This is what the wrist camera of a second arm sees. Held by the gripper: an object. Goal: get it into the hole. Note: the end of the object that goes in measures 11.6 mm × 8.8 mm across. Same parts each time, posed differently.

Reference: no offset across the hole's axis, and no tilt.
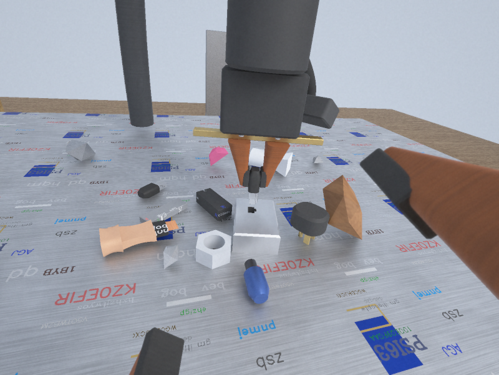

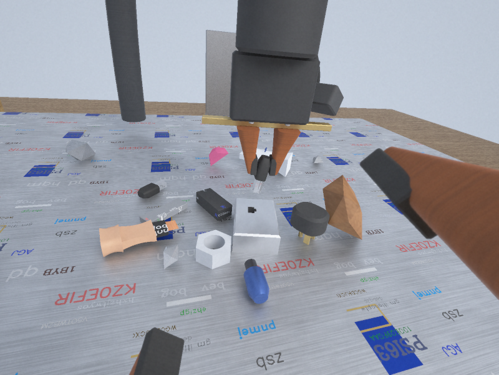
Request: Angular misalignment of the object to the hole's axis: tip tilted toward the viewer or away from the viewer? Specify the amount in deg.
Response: 6° toward
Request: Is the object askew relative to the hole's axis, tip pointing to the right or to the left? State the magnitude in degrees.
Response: 10° left
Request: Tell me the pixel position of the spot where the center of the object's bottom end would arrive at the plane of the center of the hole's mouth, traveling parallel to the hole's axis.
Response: [253, 208]

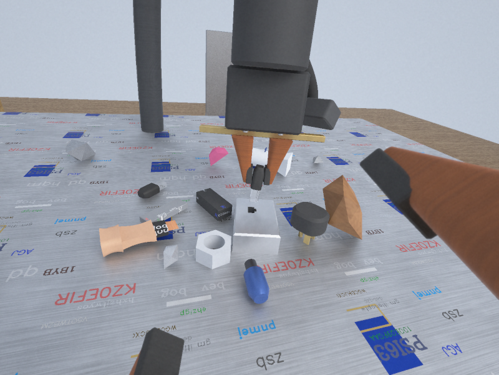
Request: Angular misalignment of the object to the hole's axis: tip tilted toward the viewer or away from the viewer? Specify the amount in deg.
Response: 9° toward
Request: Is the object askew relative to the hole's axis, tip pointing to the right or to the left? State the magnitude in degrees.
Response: 6° left
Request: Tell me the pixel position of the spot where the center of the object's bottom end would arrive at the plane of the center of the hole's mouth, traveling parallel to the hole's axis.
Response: [251, 208]

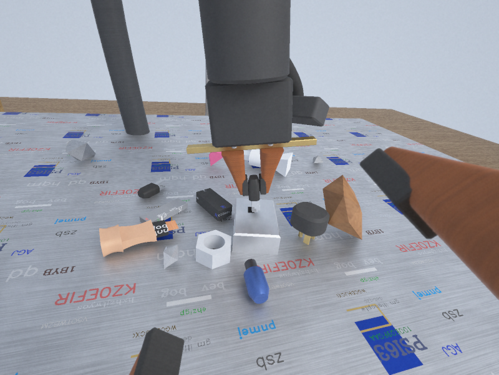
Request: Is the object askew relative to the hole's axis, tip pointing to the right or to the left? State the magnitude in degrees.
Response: 8° right
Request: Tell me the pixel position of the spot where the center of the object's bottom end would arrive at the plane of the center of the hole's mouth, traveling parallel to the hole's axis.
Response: [254, 211]

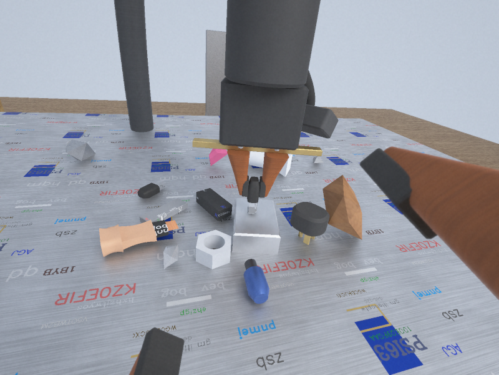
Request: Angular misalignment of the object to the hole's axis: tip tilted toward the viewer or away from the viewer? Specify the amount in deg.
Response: 0°
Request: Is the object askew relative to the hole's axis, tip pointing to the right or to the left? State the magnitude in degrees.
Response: 0°
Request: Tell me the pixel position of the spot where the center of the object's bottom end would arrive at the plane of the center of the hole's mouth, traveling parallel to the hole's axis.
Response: [251, 211]

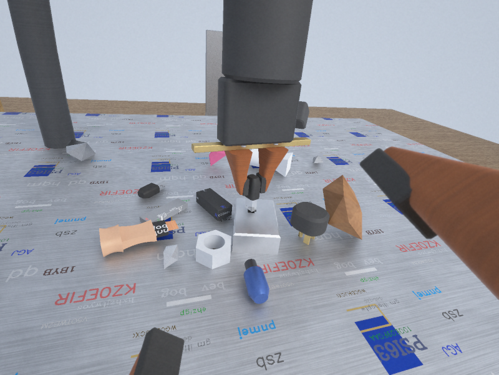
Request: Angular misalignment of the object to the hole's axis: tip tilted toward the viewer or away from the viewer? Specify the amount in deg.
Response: 2° toward
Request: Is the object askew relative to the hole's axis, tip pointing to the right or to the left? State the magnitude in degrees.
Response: 1° right
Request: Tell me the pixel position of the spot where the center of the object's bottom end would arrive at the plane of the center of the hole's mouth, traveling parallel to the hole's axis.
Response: [250, 210]

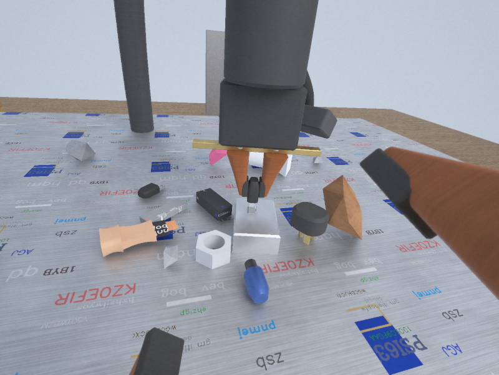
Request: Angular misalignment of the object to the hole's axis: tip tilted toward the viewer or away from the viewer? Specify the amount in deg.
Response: 0°
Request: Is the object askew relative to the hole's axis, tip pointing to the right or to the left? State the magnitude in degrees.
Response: 0°
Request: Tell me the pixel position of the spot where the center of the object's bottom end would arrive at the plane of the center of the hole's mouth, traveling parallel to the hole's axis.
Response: [251, 211]

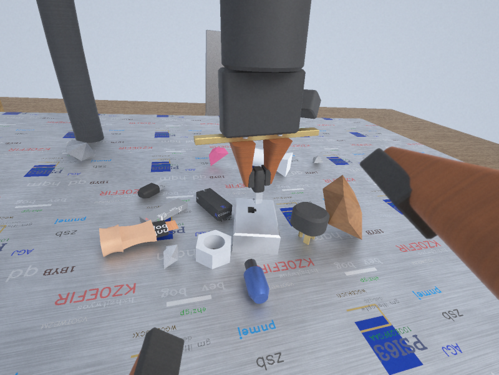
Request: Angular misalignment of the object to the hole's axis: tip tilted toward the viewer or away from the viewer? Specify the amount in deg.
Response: 0°
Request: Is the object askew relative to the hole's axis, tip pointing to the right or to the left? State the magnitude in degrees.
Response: 3° right
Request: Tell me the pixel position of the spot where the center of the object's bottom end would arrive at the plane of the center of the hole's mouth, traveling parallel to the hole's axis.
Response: [255, 209]
